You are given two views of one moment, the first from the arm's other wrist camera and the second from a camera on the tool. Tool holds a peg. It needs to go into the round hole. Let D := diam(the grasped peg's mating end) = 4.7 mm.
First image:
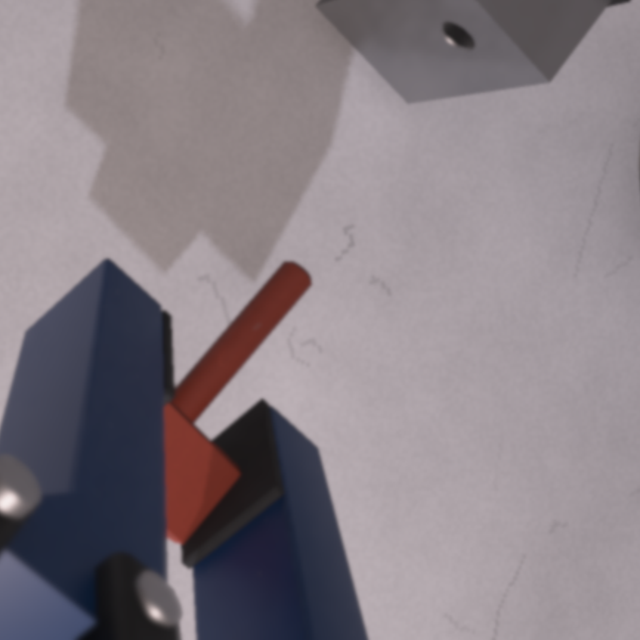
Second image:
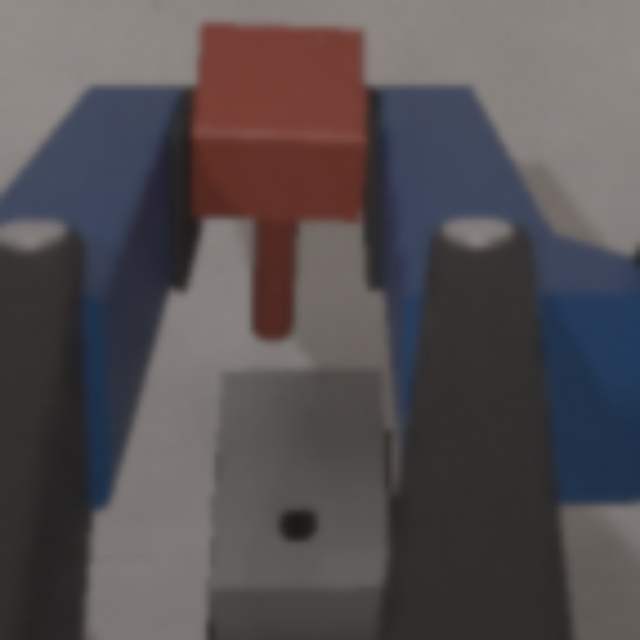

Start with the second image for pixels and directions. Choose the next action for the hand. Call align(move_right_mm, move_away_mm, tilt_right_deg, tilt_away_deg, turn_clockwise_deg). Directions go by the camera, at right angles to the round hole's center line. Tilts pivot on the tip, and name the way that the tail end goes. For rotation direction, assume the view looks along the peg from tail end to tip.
align(2.2, 1.4, -3, 0, 0)

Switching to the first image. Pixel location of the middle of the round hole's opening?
(457, 36)

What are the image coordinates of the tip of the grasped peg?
(300, 270)

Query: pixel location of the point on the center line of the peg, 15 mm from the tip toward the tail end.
(226, 357)

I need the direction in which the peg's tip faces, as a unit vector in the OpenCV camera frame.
[0.65, -0.72, 0.23]

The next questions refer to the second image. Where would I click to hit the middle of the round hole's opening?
(297, 523)

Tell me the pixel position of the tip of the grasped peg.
(272, 329)

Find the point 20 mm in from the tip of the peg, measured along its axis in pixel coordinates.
(276, 201)

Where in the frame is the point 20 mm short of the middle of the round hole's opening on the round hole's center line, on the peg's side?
(295, 427)

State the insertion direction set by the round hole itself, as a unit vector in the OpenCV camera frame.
[-0.04, 0.70, 0.72]

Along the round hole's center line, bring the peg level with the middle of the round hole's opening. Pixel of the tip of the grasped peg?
(280, 534)

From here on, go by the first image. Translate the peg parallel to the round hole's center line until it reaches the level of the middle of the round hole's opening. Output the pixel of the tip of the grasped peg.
(473, 45)
